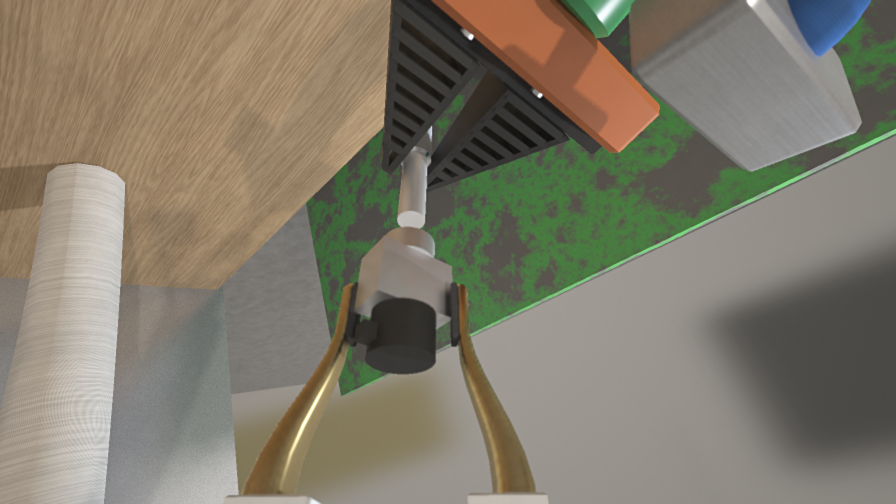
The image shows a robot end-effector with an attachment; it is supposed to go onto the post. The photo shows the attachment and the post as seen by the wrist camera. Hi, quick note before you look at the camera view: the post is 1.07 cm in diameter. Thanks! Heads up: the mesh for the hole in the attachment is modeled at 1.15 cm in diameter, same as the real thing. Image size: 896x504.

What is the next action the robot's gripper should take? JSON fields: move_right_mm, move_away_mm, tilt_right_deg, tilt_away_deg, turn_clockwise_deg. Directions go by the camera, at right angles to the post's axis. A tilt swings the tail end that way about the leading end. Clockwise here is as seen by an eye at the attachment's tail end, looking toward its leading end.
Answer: {"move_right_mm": 0.2, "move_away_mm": 4.1, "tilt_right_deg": 0, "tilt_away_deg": 0, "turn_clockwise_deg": 0}
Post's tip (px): (411, 220)
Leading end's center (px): (409, 243)
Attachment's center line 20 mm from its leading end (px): (405, 290)
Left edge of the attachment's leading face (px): (383, 241)
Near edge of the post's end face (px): (411, 211)
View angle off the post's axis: 46 degrees
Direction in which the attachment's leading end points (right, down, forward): [-0.01, -0.77, 0.63]
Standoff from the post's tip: 15.0 mm
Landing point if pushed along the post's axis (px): (411, 213)
